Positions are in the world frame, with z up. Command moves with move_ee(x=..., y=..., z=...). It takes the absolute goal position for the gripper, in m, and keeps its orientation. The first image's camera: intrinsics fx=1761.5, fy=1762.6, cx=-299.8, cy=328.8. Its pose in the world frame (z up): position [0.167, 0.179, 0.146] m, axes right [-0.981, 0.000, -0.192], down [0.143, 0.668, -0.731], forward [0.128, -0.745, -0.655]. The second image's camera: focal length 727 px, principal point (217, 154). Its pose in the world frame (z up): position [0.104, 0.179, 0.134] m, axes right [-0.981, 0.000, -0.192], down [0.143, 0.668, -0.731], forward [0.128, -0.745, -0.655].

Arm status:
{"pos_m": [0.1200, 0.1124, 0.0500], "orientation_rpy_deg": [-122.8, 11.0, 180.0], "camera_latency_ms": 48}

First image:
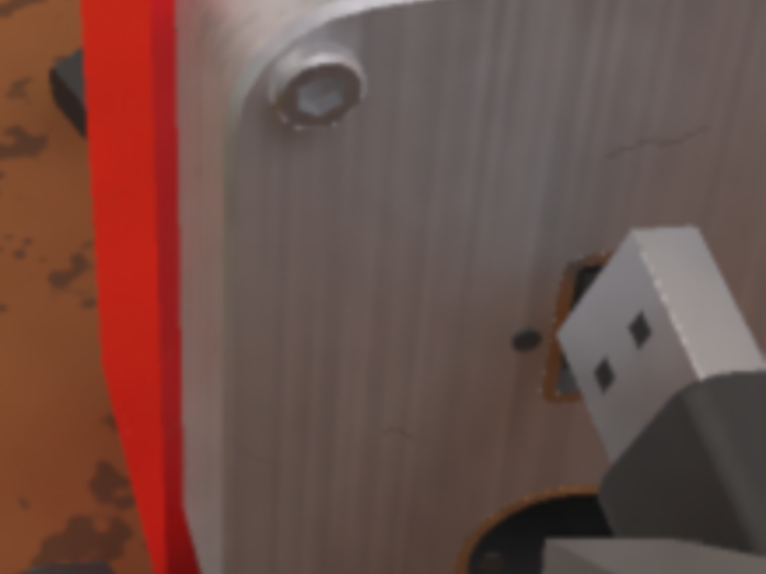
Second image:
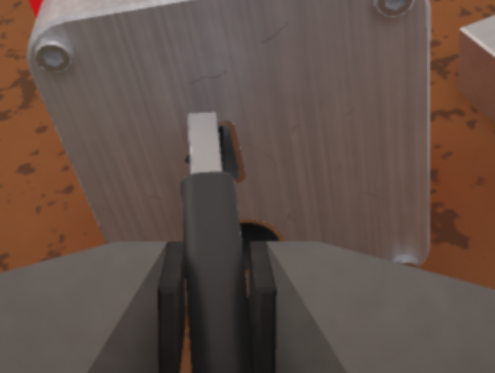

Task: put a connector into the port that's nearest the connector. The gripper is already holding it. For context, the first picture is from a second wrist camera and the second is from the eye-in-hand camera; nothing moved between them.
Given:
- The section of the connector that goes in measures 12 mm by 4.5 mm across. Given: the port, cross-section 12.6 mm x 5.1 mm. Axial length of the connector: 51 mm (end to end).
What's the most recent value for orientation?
[-122.8, 11.0, 180.0]
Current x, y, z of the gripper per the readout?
[0.1200, 0.1124, 0.0500]
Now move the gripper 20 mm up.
move_ee(x=0.1200, y=0.1124, z=0.0700)
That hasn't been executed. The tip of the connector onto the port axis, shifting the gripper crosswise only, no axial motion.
move_ee(x=0.1186, y=0.1124, z=0.0415)
